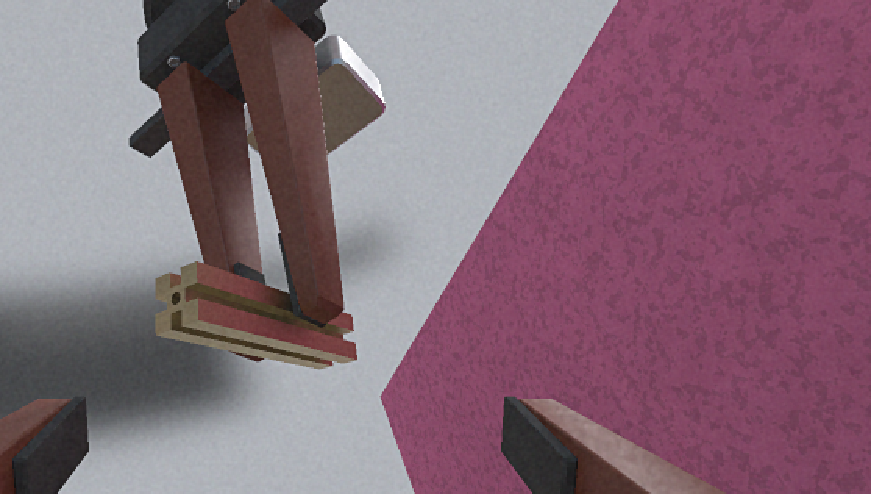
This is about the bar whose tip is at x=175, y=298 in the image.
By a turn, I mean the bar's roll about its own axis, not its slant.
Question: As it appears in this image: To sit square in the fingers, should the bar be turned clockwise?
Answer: No
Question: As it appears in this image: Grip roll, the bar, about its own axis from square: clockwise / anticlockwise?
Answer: Clockwise
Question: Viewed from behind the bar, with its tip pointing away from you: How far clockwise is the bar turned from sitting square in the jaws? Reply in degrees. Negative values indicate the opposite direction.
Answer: -12
